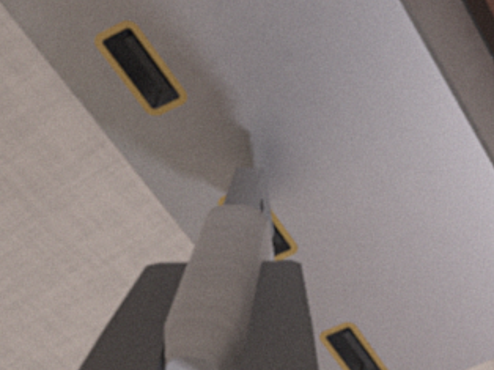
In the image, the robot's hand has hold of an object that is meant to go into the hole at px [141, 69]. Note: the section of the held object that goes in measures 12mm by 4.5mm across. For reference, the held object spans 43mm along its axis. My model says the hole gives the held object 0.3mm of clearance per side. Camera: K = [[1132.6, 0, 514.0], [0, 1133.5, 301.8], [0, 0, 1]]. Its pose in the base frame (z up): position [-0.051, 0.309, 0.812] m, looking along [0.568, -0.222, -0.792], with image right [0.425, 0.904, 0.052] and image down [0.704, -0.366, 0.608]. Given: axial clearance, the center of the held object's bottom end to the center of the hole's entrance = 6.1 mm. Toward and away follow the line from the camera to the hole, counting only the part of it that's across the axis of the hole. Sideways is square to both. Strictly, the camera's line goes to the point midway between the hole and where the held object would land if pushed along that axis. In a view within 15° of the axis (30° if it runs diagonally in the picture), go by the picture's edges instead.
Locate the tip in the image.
(255, 200)
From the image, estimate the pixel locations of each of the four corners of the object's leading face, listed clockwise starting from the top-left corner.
(235, 166), (265, 166), (274, 232), (245, 232)
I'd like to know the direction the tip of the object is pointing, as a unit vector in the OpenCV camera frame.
[-0.01, -0.62, 0.79]
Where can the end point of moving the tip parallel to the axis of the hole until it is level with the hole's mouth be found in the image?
(260, 179)
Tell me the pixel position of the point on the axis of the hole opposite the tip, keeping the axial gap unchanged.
(132, 88)
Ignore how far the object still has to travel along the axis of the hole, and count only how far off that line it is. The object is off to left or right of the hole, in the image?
Right
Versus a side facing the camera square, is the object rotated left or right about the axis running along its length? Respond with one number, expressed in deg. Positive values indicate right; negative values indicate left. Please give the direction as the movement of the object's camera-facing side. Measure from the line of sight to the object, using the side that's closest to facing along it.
-20.9
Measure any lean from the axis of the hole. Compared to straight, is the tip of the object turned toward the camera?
Yes
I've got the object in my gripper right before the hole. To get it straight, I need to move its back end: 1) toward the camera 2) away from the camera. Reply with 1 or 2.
1
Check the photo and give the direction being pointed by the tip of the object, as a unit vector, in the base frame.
[0.01, 0.04, -1.00]
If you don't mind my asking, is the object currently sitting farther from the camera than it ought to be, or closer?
farther
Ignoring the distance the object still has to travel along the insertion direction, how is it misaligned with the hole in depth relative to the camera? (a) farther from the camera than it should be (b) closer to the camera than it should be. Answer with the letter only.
a
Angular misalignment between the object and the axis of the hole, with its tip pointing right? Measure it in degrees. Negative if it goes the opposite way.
2.0
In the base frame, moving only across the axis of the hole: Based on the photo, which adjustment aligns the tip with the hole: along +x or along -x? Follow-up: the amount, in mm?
23.8 mm -x
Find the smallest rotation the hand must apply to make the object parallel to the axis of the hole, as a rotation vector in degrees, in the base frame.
[-3, 0, 0]
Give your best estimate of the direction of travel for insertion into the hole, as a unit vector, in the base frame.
[0.00, 0.00, -1.00]
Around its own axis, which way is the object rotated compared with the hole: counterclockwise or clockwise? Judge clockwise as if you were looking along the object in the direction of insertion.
clockwise
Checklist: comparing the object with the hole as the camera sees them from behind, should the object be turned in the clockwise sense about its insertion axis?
No
